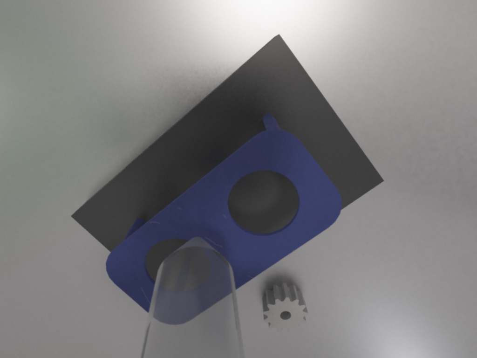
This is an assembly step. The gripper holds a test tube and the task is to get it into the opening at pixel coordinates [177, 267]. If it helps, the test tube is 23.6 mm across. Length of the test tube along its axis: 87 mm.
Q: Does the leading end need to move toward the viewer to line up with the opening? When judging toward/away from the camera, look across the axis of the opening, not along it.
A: No
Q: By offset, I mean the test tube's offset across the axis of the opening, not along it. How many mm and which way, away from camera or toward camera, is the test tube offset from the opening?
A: 17 mm toward the camera.
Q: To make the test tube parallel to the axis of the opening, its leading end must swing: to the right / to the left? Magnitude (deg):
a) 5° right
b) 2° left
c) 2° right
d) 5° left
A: a
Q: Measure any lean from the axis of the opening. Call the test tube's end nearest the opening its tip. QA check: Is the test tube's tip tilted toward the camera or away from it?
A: The tip is tilted 2° away from the camera.
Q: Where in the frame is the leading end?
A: [196, 243]
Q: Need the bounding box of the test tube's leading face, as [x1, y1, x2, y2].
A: [188, 236, 204, 250]
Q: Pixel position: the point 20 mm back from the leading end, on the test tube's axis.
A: [195, 277]
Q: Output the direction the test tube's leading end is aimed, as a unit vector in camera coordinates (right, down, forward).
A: [-0.09, -0.35, 0.93]
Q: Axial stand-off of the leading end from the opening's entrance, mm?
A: 6 mm
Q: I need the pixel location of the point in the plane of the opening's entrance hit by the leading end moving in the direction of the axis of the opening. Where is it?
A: [198, 235]
